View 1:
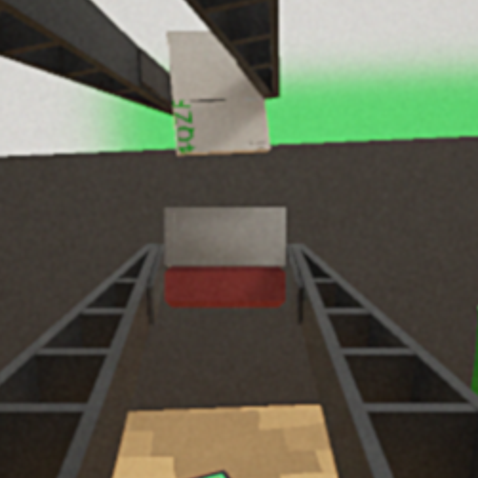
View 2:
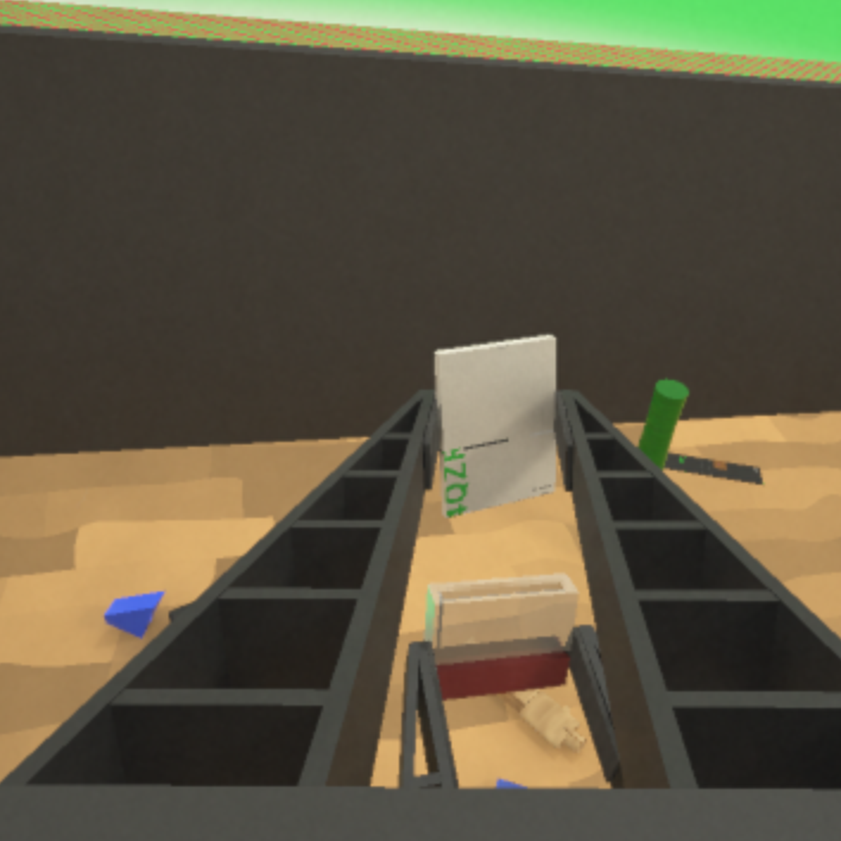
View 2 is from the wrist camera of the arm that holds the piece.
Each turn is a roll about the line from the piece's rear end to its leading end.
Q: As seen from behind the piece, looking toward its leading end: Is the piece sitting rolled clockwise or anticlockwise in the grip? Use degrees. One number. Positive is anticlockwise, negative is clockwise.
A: 28
